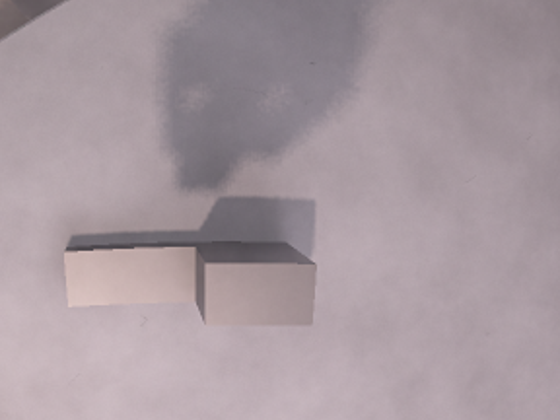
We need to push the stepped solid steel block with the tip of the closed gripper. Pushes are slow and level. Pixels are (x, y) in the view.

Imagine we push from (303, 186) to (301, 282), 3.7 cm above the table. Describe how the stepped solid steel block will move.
It slides, and turns clockwise by about 20° (seen from above).
